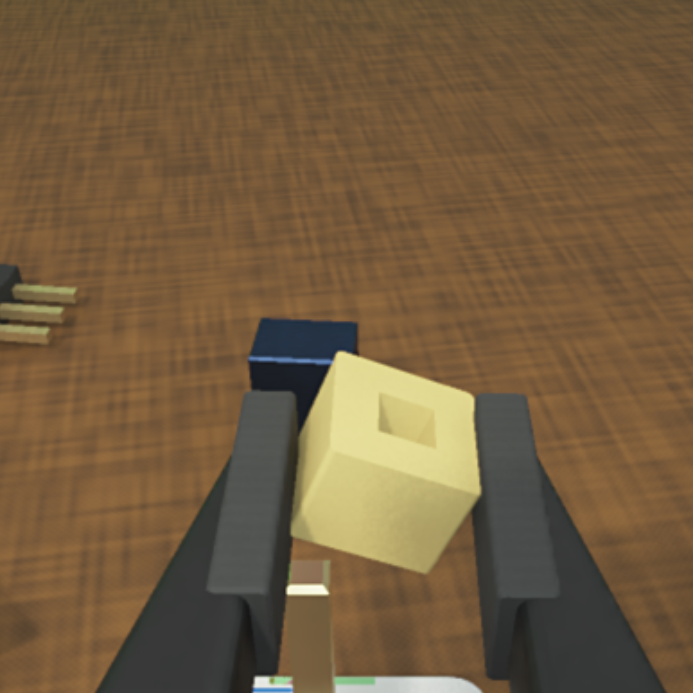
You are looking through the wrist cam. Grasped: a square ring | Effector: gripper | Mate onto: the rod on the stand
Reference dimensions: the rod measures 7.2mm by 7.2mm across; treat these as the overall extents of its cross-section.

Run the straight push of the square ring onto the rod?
No. Swing the square ring's top 22° to the left, pivoting on its leading end. Shift the square ring 8.9 mm to the left and 1.2 mm away from the viewer. Then guide it straight on.
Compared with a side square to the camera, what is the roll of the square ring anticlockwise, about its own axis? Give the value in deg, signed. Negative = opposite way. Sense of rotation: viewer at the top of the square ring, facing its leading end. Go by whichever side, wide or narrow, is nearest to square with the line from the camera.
+18
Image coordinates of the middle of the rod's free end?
(306, 572)
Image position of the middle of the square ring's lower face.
(361, 502)
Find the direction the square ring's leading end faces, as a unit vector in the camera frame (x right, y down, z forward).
[-0.36, 0.70, 0.61]
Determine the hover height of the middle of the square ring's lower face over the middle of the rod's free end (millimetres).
16.5 mm
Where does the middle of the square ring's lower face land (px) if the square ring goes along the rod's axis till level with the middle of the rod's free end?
(362, 575)
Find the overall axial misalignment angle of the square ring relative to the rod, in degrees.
22°
